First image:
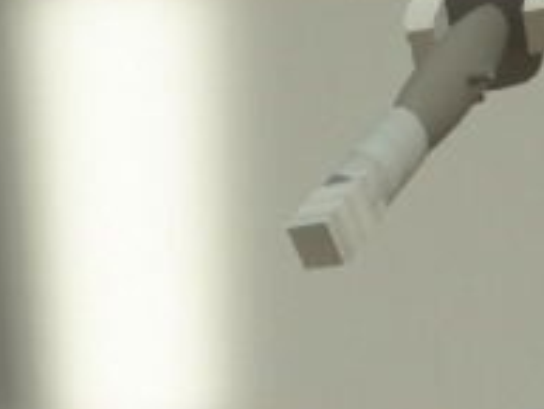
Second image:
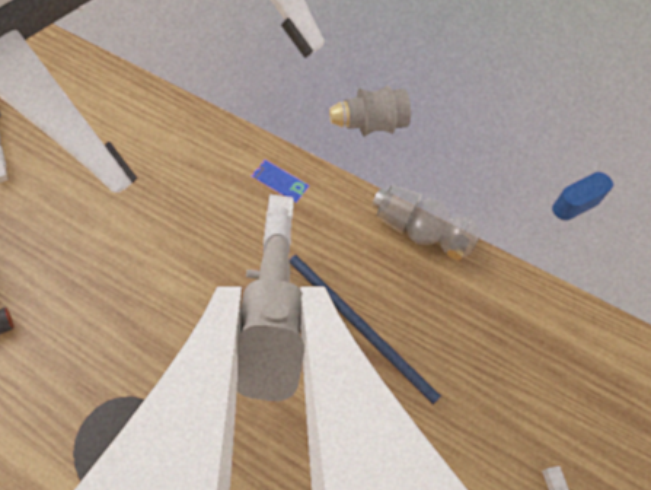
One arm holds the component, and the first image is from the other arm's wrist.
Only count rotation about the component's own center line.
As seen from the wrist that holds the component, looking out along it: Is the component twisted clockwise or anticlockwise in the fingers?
clockwise
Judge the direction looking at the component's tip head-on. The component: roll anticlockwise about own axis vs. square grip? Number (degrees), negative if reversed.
7.7
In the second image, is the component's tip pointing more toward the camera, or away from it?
away
